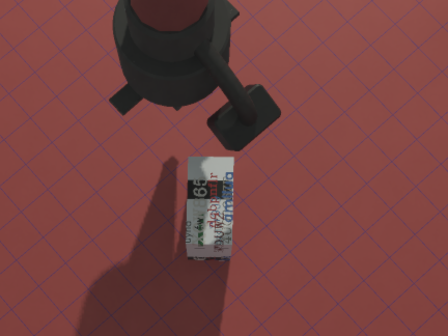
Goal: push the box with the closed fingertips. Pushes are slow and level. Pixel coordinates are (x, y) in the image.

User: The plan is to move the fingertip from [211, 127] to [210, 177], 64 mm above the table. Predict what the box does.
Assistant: It slides along with almost no turn.
